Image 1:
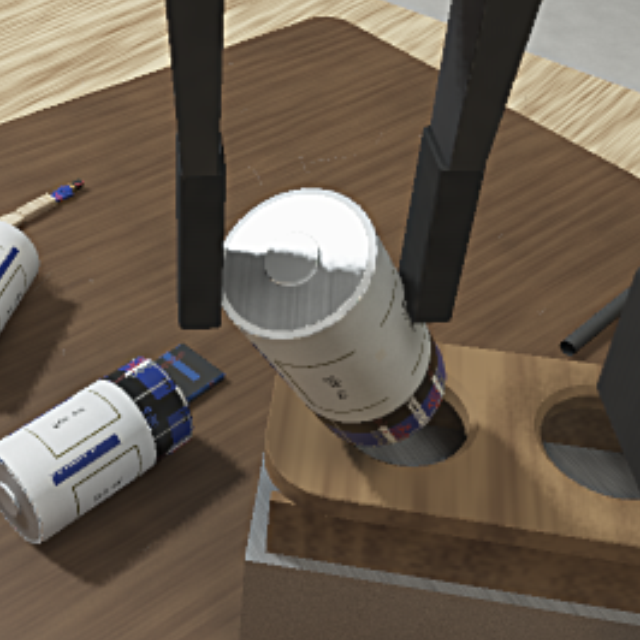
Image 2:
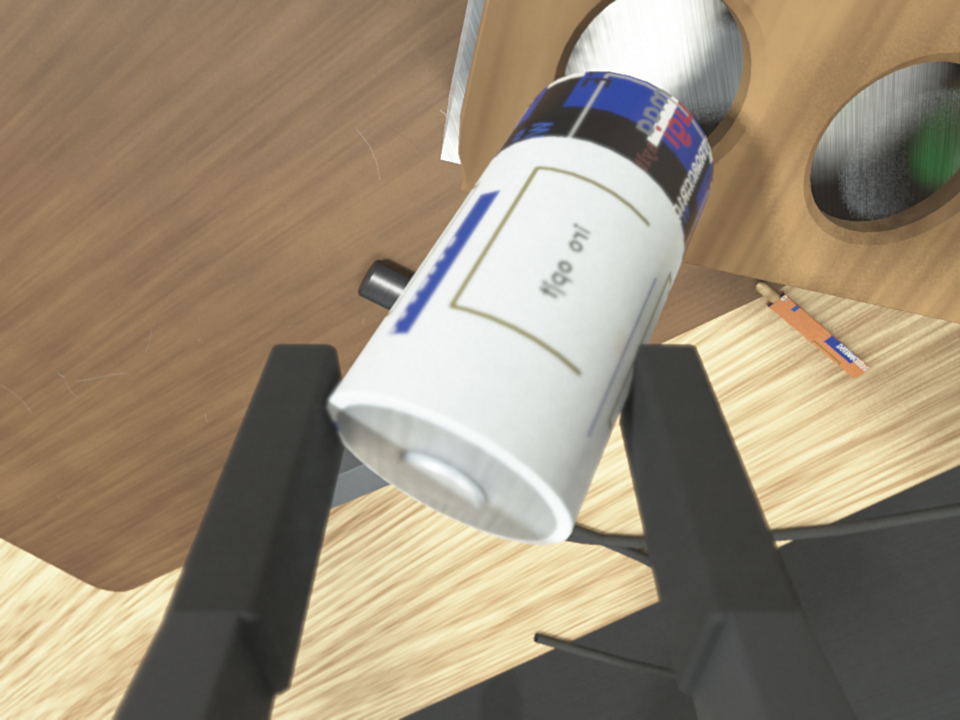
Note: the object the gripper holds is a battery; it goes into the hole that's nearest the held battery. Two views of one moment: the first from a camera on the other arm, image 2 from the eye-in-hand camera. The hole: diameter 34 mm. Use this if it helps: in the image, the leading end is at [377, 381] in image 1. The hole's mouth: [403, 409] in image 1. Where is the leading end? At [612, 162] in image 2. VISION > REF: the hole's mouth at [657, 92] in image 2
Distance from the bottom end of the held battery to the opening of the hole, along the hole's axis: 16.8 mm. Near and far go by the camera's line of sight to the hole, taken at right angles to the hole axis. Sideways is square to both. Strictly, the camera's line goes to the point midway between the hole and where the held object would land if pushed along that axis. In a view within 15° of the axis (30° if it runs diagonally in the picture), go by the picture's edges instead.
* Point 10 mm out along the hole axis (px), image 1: [409, 381]
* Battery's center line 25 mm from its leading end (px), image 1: [347, 338]
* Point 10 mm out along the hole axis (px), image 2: [669, 111]
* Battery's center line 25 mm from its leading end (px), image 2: [555, 268]
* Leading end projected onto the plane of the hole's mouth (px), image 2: [598, 126]
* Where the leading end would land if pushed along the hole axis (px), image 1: [368, 428]

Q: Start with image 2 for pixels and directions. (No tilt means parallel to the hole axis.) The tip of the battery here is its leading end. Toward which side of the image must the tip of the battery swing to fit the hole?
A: Left

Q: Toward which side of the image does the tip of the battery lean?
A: Right

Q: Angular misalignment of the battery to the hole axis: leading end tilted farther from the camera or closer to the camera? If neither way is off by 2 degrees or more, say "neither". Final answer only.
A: neither

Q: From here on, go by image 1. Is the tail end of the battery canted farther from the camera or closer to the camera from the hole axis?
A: Closer

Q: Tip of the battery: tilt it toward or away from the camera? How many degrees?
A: Toward, 26°
